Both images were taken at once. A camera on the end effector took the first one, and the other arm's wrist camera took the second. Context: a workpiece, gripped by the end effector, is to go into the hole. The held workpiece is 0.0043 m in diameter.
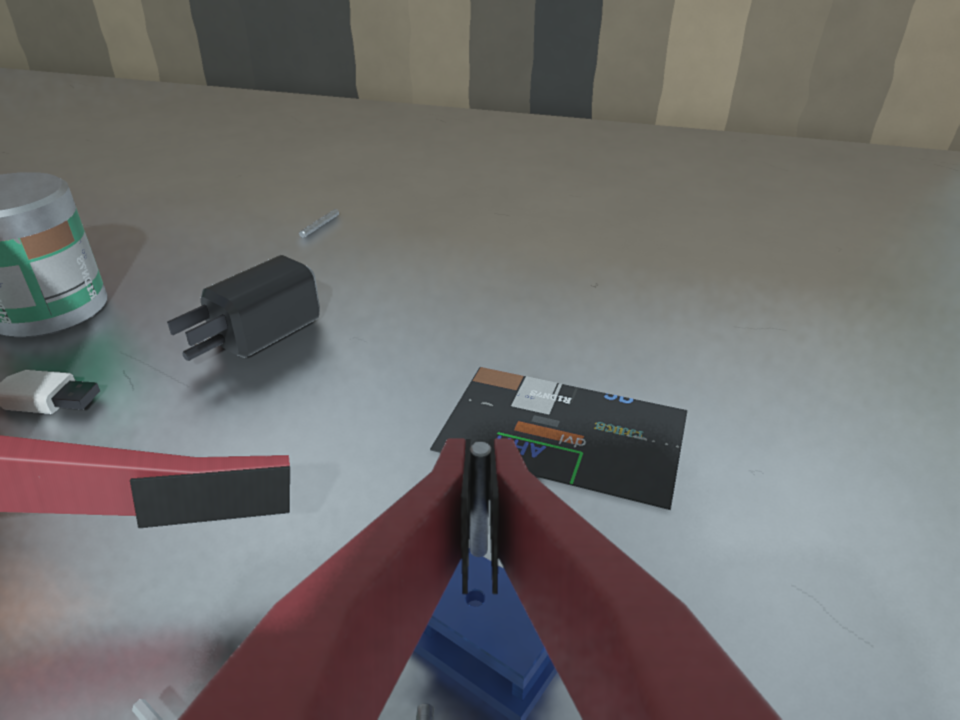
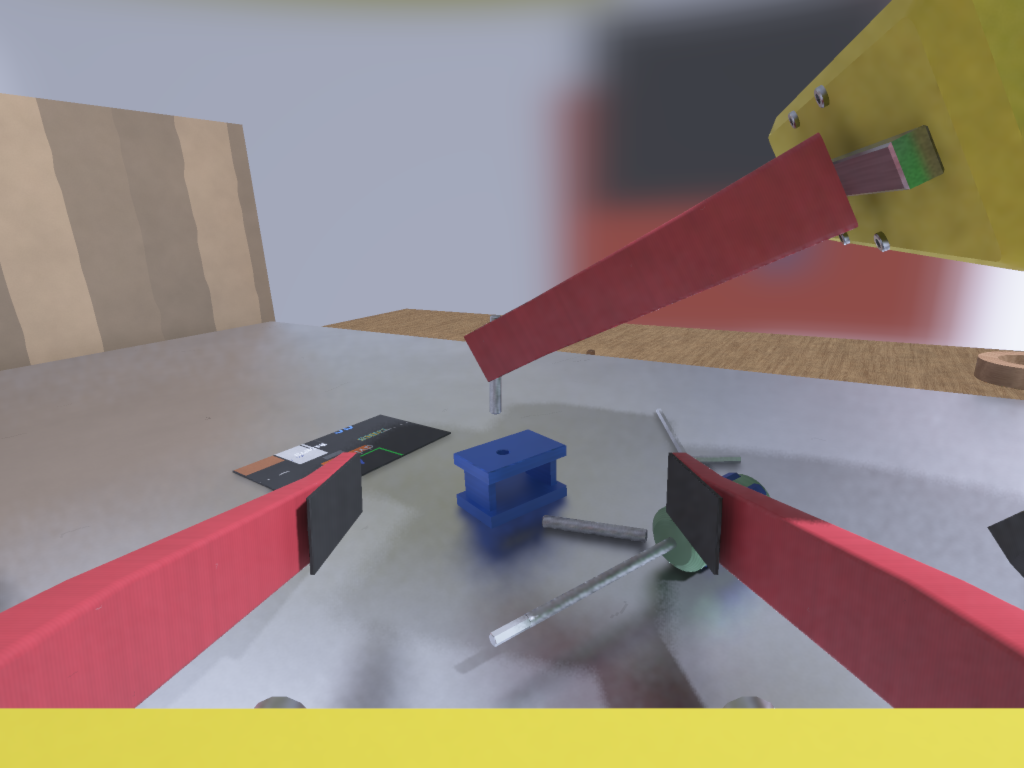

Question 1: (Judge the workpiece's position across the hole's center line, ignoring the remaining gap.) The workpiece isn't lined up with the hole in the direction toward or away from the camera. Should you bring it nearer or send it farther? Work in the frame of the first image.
Nearer
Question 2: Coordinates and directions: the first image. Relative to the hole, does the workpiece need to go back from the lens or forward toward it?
Forward toward the lens, 2.5 mm.
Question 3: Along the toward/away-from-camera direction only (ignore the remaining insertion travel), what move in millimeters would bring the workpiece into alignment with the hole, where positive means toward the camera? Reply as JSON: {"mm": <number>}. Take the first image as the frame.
{"mm": 2.5}
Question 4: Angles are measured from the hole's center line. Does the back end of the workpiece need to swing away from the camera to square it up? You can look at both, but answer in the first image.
Yes
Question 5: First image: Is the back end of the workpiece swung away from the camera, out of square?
No
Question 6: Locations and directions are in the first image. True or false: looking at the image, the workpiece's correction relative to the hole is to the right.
False
